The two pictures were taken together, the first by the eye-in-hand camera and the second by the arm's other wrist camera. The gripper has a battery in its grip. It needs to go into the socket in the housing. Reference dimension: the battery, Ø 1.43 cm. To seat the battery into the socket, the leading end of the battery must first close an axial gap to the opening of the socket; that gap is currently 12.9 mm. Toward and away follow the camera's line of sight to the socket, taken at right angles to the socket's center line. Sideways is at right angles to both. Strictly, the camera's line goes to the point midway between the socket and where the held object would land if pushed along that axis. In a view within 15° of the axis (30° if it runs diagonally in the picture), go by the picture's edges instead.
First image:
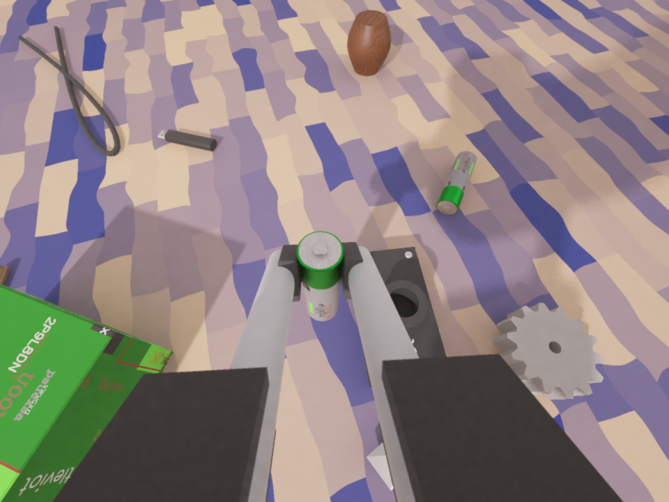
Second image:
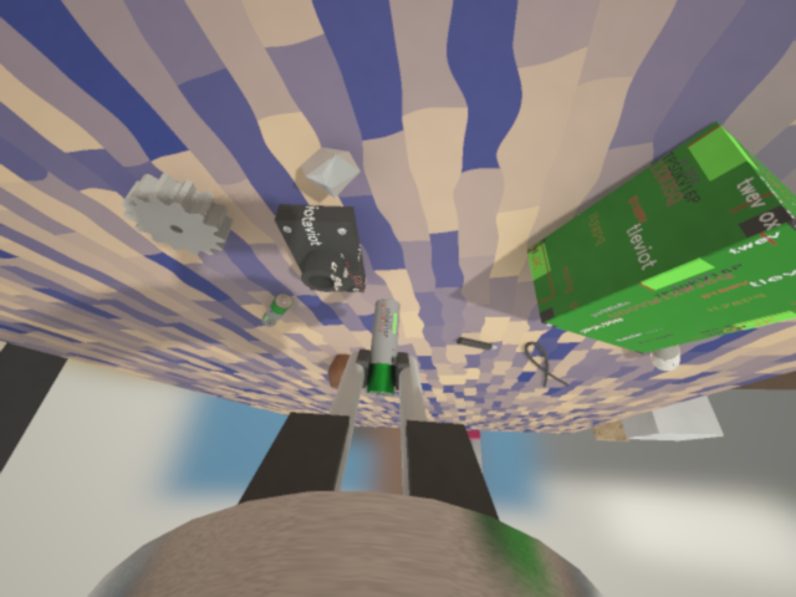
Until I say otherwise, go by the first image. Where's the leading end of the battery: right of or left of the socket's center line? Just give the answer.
left

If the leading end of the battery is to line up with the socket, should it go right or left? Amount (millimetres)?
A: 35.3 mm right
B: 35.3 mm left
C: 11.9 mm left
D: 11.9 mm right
A

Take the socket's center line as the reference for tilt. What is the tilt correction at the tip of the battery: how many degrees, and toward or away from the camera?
2° away from the camera

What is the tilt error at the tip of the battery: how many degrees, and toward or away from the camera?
2° toward the camera

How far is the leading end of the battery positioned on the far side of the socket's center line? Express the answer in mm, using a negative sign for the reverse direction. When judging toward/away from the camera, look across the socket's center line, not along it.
-19.8

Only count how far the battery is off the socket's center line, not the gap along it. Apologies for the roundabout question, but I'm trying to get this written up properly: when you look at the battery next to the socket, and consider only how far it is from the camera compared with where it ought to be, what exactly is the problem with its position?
It's too close to the camera
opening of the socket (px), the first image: x=403, y=302
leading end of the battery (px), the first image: x=322, y=305
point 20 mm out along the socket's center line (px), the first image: x=413, y=287
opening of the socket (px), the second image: x=321, y=282
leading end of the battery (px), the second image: x=387, y=303
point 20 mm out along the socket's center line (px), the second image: x=315, y=312
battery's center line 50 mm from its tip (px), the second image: x=380, y=394
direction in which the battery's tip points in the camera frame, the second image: [0.06, -0.89, 0.44]
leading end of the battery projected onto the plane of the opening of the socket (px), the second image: x=389, y=284
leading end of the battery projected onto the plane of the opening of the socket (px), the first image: x=323, y=313
